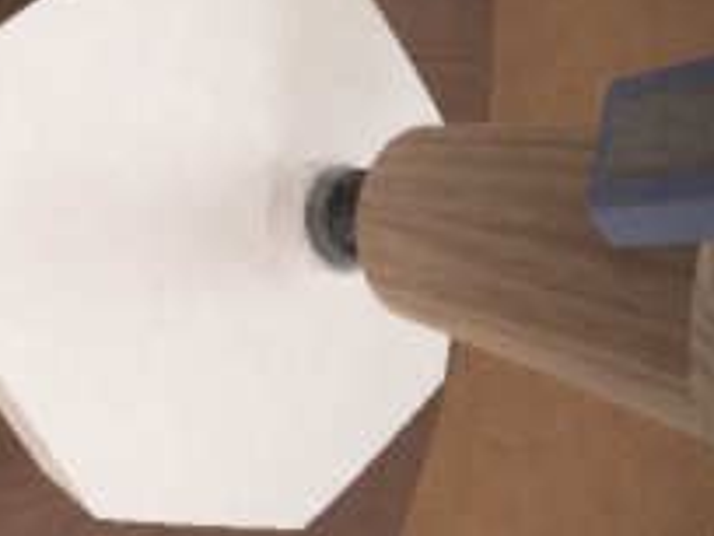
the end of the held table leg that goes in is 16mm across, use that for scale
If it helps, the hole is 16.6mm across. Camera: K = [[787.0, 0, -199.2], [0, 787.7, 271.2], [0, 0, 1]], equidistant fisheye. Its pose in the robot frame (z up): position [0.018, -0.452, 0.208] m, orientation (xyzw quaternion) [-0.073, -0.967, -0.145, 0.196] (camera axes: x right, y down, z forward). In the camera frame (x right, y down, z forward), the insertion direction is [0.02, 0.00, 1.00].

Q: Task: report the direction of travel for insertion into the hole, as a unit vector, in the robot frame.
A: [-0.37, 0.31, -0.87]
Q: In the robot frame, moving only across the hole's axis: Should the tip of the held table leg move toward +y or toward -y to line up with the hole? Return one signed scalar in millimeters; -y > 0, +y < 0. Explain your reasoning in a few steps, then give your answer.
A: Move toward the bottom of the picture ≈ 0.7 mm, along [0.10, 0.95, 0.29]
Move further from the camera ≈ -2.4 mm, along [-0.92, -0.02, 0.39]
y: 0.7 × 0.95 + -2.4 × -0.02 = 0.7 mm
Answer: -0.7
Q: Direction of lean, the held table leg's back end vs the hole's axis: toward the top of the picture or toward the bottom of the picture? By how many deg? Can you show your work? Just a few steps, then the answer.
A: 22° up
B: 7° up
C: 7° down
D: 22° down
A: Tip at (357, 212)
50 mm back along its center line: (552, 245)
If it were straight, that would be at (579, 189)
The difference has a component of 52.6 px toward the bottom of the picture
At about 8.28 px/mm, that's 52.6 / 8.28 = 6.4 mm
Its back end leans asin(6.4 / 50) = 7° that way, so its tip points toward the top of the picture
Answer: C
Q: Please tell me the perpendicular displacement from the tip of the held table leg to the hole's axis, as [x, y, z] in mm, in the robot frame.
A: [2.2, 0.7, -0.7]
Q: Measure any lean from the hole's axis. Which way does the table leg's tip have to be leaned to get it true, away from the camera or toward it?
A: Toward
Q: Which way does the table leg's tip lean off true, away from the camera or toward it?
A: Away
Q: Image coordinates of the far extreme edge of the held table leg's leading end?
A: (389, 210)
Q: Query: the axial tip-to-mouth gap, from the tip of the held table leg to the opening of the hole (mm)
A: 1.4
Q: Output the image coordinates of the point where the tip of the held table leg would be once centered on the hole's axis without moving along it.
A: (348, 217)
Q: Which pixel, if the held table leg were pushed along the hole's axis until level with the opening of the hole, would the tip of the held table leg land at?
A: (353, 213)
